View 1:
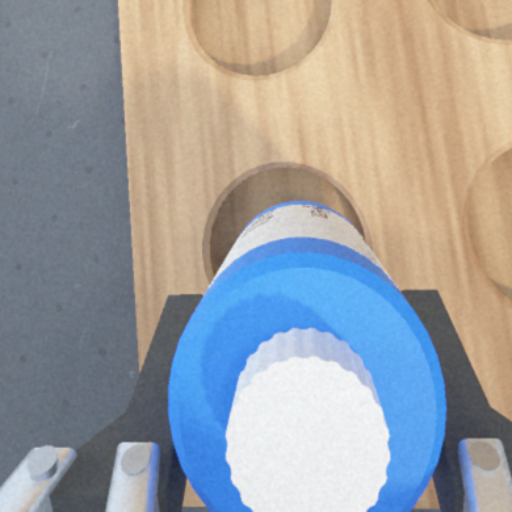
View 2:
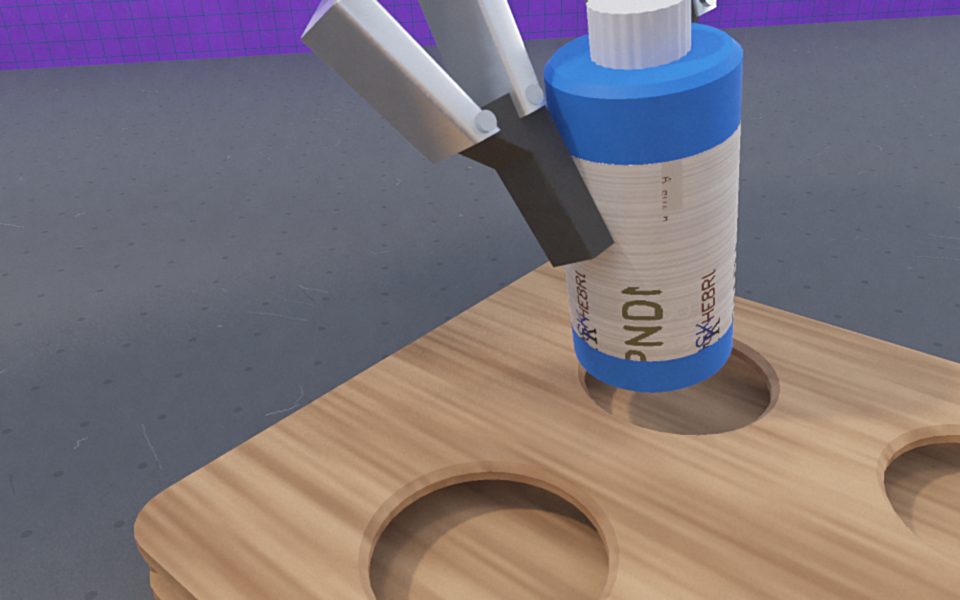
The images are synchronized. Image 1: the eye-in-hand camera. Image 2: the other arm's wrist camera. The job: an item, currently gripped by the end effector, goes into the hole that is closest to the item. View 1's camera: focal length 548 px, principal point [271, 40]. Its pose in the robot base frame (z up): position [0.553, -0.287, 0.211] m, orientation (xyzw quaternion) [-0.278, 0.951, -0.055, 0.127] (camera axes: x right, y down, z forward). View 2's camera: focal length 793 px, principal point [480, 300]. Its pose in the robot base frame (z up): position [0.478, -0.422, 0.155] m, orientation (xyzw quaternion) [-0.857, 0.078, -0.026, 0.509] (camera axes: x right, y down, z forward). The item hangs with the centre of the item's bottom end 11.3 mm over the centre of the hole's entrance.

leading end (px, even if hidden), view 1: [300, 274]
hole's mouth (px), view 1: [284, 250]
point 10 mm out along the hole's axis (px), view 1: [279, 256]
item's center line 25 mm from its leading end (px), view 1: [301, 296]
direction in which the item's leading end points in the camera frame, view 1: [0.04, 0.18, 0.98]
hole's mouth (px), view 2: [676, 373]
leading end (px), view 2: [651, 344]
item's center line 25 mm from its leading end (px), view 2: [648, 273]
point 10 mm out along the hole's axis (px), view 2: [679, 345]
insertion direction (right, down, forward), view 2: [0.04, 0.88, 0.48]
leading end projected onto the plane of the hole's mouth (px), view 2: [648, 377]
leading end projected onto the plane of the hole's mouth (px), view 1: [306, 266]
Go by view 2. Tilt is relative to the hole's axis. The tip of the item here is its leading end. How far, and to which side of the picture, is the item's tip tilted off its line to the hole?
5° to the right
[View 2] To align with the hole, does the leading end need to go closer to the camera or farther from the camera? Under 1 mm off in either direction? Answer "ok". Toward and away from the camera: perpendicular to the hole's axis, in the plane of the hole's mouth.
farther
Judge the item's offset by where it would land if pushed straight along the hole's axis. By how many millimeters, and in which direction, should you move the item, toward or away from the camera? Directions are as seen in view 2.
3.5 mm away from the camera
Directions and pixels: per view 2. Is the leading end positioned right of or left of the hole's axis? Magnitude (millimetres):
7.8 mm left
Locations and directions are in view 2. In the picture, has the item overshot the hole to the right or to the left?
It has overshot to the left.
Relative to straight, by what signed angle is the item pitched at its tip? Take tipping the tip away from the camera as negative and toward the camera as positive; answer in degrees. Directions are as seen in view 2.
-8°
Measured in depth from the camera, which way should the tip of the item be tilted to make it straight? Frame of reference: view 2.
Toward the camera
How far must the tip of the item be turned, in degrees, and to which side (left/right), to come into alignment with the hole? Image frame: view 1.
10 degrees, right
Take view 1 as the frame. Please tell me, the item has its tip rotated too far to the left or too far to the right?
Too far to the left.
